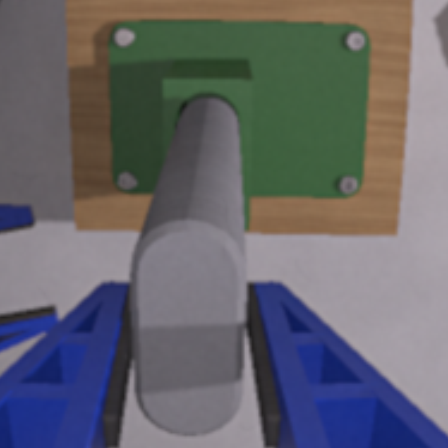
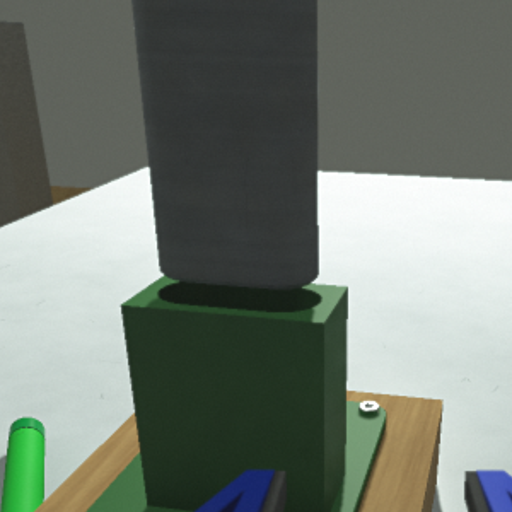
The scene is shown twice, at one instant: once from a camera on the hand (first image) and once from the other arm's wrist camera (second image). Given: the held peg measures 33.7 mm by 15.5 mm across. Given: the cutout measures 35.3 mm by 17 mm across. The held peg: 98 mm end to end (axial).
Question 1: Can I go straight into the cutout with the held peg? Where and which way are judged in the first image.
Yes. It's lined up and straight, so slide it straight in.
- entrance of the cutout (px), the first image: (207, 156)
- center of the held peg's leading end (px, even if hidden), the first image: (208, 160)
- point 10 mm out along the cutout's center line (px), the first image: (205, 166)
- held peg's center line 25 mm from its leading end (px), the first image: (205, 187)
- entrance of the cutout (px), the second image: (239, 295)
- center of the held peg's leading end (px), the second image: (239, 276)
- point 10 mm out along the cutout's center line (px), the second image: (237, 248)
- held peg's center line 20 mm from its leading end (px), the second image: (234, 177)
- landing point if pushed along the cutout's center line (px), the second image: (240, 294)
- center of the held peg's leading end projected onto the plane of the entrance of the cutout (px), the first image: (208, 156)
